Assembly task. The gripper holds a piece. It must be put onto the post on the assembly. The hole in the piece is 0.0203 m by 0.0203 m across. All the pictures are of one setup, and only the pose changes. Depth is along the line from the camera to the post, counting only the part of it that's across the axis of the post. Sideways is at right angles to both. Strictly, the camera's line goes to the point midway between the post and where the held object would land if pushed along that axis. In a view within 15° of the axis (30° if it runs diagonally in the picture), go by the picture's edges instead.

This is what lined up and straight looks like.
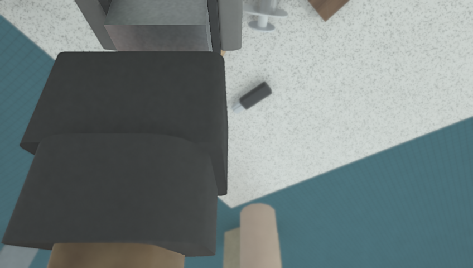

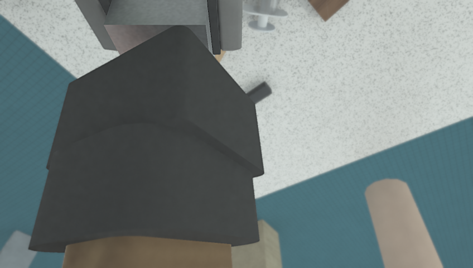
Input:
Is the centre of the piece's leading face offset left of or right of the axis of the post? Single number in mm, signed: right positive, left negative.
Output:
2.0
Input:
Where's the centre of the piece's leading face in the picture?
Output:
(171, 96)
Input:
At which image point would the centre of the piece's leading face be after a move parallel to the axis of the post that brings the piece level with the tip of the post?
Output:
(176, 60)

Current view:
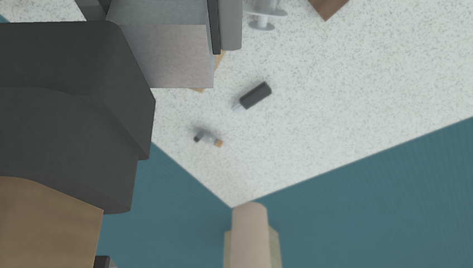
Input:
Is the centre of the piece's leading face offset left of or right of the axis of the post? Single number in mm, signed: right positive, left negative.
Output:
-15.7
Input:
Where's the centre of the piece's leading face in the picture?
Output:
(80, 71)
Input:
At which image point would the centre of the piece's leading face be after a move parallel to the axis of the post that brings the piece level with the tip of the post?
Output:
(82, 64)

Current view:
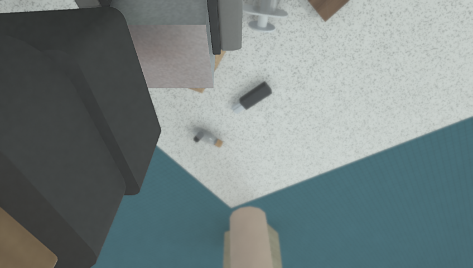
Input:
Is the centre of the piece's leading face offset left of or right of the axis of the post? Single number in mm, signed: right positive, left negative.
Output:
-14.6
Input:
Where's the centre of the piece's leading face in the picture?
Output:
(77, 84)
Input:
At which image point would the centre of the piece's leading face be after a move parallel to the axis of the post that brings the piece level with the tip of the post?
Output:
(90, 48)
